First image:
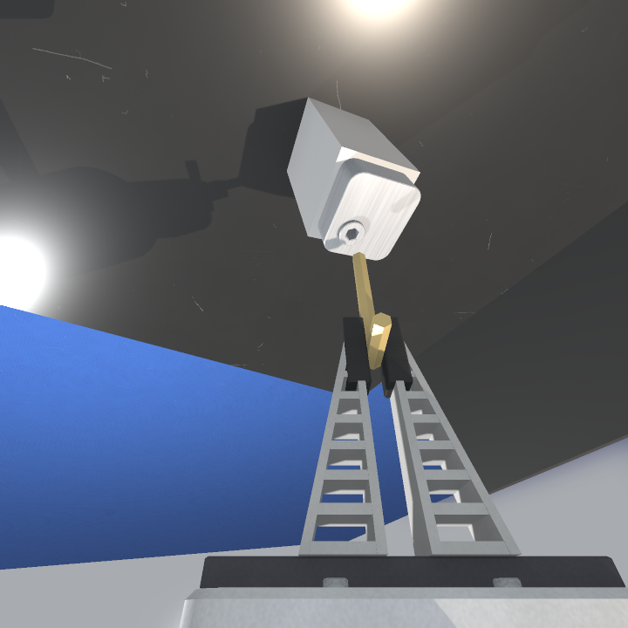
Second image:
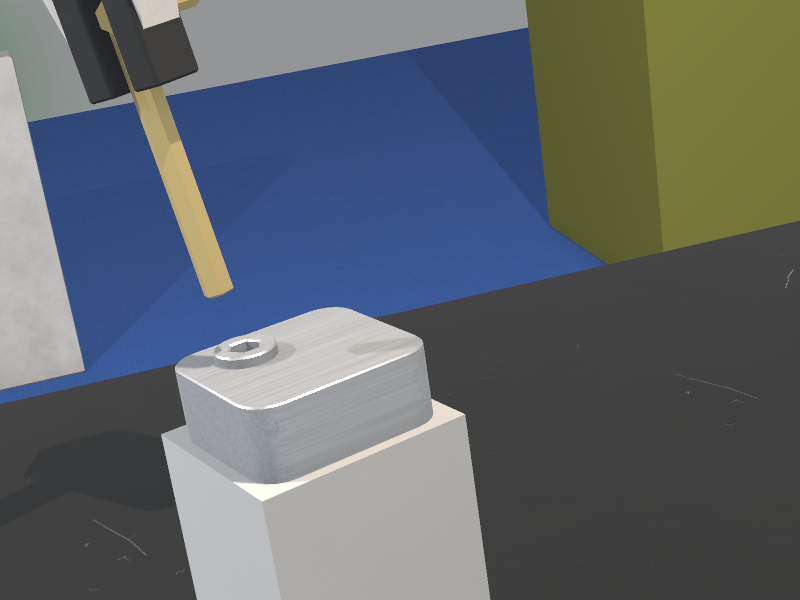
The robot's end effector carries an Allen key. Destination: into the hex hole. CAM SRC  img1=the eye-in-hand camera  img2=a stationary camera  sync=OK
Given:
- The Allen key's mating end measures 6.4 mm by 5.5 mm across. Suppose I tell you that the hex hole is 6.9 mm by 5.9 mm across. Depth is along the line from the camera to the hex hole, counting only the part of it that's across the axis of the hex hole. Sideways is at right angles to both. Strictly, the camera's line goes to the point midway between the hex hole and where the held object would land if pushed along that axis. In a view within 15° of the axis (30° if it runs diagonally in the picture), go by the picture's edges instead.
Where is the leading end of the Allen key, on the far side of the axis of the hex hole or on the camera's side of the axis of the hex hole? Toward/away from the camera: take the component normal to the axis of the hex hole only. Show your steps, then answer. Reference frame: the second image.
The second image: leading end at (219, 293), hex hole at (244, 345)
The first image: leading end at (358, 256), hex hole at (352, 234)
Let g be the gap along the axis, d the offset away from the second image's camera, and s the offset to the right in the second image
s ≈ -3.0 mm
In the second image it looks 11.3 mm out along the axis: 0.94 g + 0.35 d = 11.3
In the first image it looks 10.6 mm out along the axis: 0.6 g - 0.76 d - 0.26 s = 10.6
Solving: g = 13.0 mm, d = -2.7 mm
So: camera's side
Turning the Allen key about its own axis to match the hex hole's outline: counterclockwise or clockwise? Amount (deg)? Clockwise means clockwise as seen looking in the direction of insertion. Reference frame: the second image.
clockwise, 20°
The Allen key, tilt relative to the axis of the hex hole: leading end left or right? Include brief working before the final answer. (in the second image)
Leading end at (219, 293)
30 mm back along its center line: (168, 152)
If it were straight, that would be at (191, 149)
The difference has a component of 23.1 px left
At about 5.16 px/mm, that's 23.1 / 5.16 = 4.5 mm
Its tail end leans asin(4.5 / 30) = 9° that way, so its leading end points right
So: right
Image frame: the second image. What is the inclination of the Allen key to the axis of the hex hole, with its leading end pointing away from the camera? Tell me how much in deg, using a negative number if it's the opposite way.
-7
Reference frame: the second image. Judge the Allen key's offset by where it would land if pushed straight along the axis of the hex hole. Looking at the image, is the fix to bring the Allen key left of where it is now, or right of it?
The fix is to bring it right.
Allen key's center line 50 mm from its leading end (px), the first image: (370, 339)
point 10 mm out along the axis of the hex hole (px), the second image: (236, 300)
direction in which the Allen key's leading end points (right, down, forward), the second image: [0.30, 0.92, 0.24]
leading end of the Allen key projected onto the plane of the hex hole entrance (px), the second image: (231, 352)
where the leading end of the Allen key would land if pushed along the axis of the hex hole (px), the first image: (351, 241)
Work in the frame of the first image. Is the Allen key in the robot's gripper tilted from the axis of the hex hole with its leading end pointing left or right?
right
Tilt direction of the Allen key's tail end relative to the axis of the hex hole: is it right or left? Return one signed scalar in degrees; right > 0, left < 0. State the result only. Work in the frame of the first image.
-10
